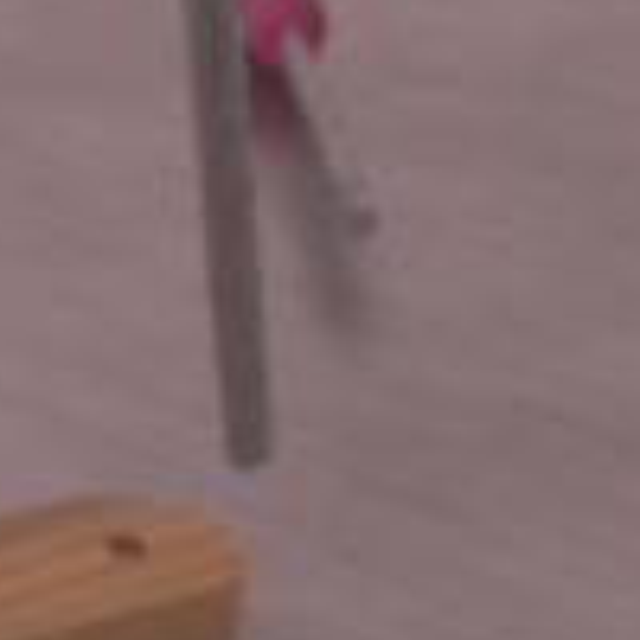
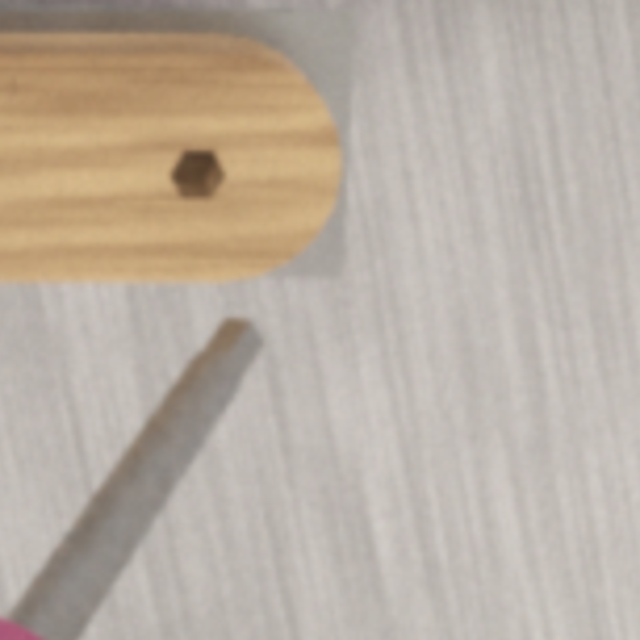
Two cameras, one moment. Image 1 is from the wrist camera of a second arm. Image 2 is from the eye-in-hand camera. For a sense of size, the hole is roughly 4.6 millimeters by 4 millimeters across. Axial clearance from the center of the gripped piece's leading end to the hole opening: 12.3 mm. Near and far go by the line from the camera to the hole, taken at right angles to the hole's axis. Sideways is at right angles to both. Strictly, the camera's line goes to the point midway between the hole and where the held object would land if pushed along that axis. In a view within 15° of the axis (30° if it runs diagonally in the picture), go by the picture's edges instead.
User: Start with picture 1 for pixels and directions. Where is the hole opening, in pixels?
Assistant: [129, 546]
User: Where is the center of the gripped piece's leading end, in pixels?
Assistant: [250, 459]
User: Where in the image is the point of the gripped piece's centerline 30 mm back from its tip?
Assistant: [222, 132]
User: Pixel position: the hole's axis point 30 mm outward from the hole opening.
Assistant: [182, 220]
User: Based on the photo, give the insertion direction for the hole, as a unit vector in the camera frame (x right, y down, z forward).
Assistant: [-0.13, 0.91, 0.40]
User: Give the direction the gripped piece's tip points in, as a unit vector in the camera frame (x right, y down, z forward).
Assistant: [0.12, 0.82, 0.57]
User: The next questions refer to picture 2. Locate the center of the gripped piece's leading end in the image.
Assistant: [238, 340]
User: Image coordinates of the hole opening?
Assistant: [197, 175]
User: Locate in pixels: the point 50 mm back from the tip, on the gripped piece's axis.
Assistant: [91, 557]
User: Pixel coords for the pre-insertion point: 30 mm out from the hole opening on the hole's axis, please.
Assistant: [248, 279]
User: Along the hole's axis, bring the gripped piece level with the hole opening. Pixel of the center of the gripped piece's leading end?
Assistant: [218, 294]
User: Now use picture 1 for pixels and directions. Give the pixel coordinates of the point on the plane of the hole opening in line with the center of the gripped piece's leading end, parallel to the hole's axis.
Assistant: [225, 590]
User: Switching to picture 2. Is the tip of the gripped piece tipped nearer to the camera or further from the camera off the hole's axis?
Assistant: Further
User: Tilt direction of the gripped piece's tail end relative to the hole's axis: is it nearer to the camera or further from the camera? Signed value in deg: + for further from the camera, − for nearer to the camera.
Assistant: -9
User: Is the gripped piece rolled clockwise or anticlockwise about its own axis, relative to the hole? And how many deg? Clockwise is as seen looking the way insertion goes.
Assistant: 0°
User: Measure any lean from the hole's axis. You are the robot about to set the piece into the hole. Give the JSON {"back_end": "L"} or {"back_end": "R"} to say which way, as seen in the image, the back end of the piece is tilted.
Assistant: {"back_end": "L"}
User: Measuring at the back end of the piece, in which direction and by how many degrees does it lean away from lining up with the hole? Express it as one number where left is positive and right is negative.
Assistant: +16°
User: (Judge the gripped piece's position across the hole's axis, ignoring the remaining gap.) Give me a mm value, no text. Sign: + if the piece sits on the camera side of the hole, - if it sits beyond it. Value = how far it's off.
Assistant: -10.0
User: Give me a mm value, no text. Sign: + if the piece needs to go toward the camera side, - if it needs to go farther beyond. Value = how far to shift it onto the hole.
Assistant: 10.0
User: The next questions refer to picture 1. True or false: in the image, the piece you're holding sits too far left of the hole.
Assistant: False
